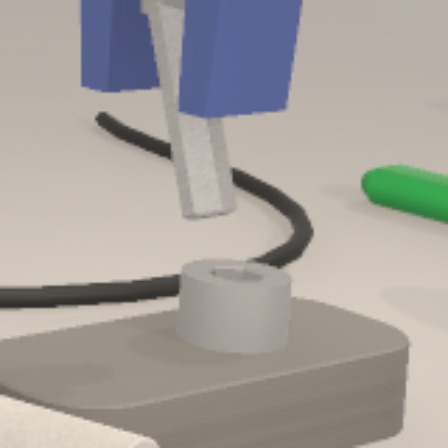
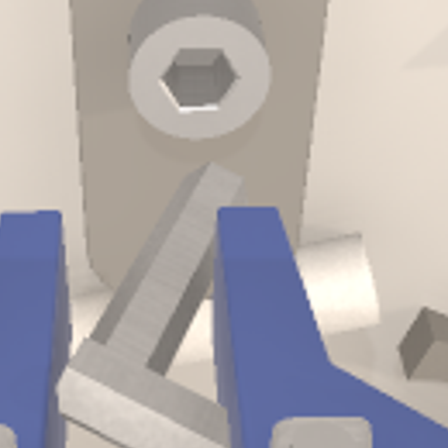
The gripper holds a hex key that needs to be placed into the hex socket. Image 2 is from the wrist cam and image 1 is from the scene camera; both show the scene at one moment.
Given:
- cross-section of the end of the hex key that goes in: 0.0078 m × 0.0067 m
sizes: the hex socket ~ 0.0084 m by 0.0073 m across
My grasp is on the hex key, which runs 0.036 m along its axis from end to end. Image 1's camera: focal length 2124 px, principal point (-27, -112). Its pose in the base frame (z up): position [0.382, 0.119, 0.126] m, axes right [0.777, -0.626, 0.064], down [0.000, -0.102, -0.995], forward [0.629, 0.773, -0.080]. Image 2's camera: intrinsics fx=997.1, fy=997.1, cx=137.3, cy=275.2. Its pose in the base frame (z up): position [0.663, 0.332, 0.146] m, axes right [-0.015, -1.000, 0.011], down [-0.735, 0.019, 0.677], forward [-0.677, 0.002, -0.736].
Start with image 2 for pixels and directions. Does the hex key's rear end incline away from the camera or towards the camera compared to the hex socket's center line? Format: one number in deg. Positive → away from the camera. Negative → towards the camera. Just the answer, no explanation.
-5

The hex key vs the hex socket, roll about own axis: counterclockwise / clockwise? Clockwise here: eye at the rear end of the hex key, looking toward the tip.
clockwise

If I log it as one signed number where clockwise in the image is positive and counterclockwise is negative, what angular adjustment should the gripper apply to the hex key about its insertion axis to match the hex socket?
-18°

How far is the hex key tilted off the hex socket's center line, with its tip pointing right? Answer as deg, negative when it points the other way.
21

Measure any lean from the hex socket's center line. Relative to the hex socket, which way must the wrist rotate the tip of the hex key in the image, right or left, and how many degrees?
Left, 21 degrees

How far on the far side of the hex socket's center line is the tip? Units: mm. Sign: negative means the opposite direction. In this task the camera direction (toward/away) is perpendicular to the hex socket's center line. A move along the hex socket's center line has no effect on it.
8.1

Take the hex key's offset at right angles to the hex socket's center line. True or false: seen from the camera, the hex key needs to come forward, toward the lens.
True

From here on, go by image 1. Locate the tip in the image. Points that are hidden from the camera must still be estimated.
(210, 216)

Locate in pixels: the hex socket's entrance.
(236, 273)

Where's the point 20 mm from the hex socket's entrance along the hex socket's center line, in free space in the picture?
(246, 135)

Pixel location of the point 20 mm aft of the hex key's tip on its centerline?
(186, 75)

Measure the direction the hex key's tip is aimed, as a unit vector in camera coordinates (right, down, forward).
[0.15, 0.96, -0.23]

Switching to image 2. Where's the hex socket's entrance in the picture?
(199, 80)

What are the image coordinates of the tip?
(218, 189)

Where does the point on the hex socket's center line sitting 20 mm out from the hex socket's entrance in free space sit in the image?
(211, 190)

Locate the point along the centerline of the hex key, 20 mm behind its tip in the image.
(155, 304)

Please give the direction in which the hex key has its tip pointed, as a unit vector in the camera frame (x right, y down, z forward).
[0.36, -0.61, 0.70]

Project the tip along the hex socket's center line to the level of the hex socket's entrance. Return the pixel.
(212, 139)

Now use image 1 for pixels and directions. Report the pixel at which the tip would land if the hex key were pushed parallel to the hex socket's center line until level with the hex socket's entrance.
(205, 282)

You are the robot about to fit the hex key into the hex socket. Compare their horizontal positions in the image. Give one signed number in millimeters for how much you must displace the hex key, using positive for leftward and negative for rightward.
-4.2 mm

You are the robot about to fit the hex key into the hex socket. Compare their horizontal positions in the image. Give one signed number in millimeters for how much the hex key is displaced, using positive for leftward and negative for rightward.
+4.2 mm
